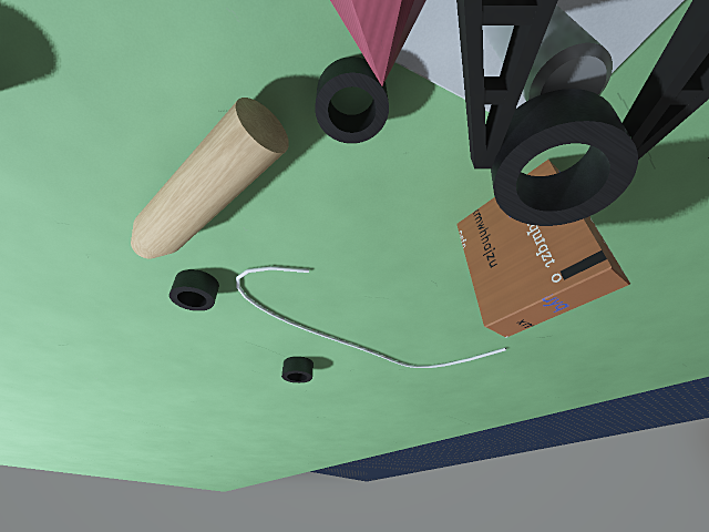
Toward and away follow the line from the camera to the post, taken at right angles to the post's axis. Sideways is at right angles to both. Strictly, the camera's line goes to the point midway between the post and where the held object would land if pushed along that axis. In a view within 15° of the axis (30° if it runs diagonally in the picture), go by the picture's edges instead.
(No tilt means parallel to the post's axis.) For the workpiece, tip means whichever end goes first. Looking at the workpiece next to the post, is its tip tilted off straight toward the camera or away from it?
Its tip is tilted off away from the camera.
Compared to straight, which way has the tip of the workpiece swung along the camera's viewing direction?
Away from the camera
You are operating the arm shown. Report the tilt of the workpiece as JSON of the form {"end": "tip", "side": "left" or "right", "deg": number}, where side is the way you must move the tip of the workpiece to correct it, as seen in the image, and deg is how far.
{"end": "tip", "side": "left", "deg": 6}
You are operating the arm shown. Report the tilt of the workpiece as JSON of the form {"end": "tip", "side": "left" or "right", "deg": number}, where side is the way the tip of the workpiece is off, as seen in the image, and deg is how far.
{"end": "tip", "side": "right", "deg": 6}
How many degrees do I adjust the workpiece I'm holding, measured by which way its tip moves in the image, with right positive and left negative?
-6°
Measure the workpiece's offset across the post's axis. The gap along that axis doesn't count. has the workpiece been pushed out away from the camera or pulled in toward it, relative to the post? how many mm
pushed out away from the camera, 9 mm
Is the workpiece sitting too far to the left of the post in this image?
Yes
